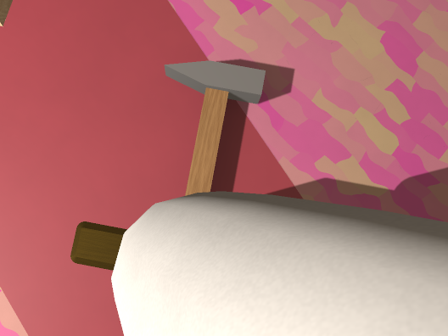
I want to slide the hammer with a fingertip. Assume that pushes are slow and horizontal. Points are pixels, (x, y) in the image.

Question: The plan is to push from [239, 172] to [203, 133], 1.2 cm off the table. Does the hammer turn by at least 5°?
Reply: Yes
